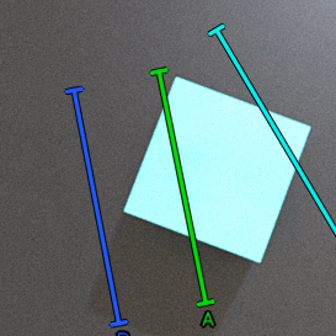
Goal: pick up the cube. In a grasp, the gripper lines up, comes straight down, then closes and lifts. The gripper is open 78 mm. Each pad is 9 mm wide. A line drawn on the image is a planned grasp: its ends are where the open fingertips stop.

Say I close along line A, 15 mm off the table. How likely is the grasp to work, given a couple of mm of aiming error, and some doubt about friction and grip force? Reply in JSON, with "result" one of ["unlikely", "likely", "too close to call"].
{"result": "unlikely"}
